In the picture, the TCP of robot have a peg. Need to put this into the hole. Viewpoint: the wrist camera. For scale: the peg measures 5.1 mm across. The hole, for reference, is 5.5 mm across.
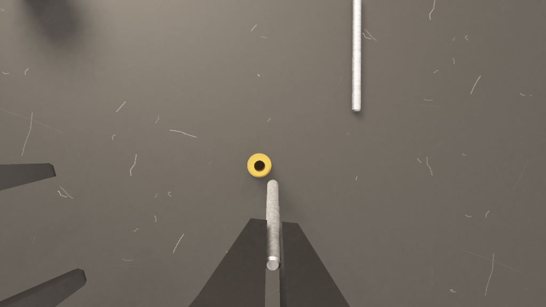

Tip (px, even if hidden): [272, 184]
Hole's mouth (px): [259, 166]
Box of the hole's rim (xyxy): [253, 160, 265, 171]
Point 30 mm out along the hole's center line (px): [259, 167]
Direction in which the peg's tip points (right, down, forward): [0.00, -0.28, 0.96]
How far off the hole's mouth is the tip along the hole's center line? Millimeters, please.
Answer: Hard to tell from nearly end-on: roughly 2 to 22 mm. A side view would help.
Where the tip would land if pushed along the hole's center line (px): [272, 183]
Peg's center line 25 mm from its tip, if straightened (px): [275, 188]
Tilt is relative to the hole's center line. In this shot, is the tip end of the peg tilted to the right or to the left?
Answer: It's tilted to the right.
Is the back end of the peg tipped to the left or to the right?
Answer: left
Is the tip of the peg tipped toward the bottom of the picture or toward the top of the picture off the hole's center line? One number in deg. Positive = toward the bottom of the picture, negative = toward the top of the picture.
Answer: -18
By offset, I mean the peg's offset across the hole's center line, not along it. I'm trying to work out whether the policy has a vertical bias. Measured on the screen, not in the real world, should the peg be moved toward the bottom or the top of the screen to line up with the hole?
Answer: Top
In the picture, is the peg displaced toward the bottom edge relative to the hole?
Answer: Yes
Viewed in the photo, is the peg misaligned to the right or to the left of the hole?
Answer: Right
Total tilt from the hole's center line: 18°
